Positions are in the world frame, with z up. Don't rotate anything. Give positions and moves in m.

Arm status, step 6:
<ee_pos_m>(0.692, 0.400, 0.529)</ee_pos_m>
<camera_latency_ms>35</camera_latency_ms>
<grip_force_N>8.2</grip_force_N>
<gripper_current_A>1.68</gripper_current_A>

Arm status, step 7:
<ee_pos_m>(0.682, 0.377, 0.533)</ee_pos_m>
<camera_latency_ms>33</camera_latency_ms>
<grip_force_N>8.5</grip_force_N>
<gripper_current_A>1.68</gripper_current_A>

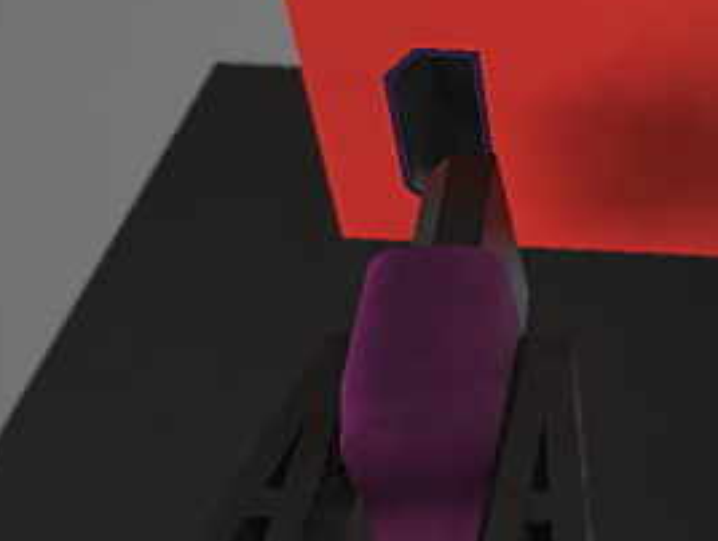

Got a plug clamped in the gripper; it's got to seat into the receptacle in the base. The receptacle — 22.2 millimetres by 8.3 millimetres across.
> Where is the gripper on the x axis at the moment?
0.682

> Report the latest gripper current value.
1.68 A

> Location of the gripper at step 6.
(0.692, 0.400, 0.529)

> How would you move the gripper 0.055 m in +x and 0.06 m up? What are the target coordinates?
(0.737, 0.377, 0.593)
